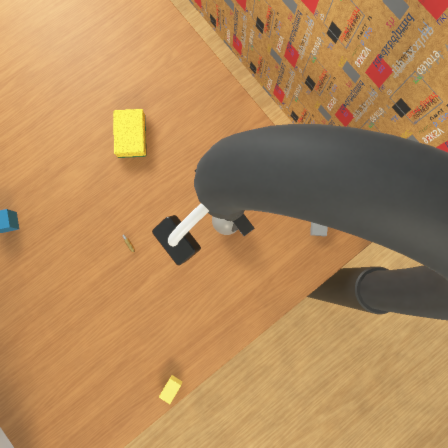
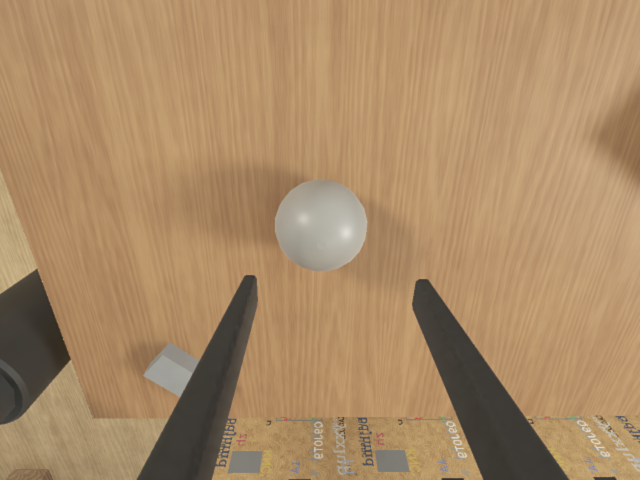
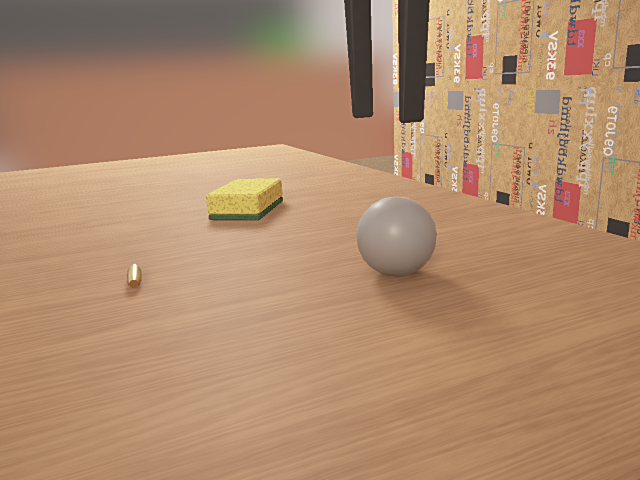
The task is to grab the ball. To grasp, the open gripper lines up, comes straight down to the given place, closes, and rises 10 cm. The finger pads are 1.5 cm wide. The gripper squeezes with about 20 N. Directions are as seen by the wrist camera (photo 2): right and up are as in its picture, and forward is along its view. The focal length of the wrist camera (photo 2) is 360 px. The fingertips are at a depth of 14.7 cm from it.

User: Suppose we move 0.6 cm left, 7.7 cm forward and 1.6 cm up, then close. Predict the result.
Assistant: It's held firmly, and lifts cleanly.

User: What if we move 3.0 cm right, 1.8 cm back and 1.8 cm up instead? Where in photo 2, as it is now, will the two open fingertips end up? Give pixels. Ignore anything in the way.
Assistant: [331, 247] and [508, 251]

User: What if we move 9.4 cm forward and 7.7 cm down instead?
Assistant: [281, 385] and [377, 387]
